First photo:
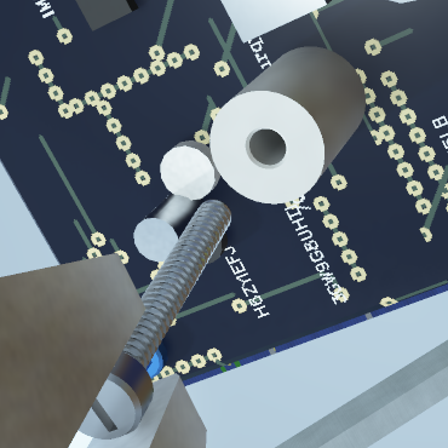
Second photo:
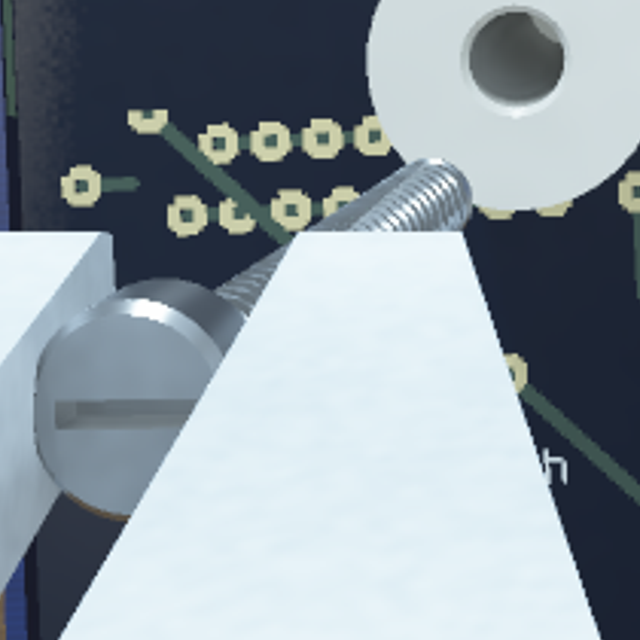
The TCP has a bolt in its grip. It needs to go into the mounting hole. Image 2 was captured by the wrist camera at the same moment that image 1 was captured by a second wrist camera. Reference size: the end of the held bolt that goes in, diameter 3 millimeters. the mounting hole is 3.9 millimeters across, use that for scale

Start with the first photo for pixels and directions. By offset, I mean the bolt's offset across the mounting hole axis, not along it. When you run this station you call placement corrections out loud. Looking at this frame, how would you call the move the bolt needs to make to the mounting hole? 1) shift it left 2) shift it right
1
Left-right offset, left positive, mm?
-1.5 mm
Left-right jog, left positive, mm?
1.5 mm
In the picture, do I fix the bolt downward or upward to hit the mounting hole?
Fix it downward in the picture.
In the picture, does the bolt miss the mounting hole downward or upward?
It misses upward in the picture.
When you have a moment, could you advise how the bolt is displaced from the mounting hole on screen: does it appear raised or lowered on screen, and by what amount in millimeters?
Raised, 0.7 mm
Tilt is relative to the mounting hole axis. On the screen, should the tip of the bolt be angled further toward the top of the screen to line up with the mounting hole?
No
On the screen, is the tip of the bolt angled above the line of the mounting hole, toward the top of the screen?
Yes
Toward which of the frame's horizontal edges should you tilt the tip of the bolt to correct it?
Toward the bottom edge
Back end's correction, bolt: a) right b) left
b
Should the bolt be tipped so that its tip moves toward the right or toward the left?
Its tip should move toward the right.
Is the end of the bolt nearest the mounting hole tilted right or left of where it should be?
left
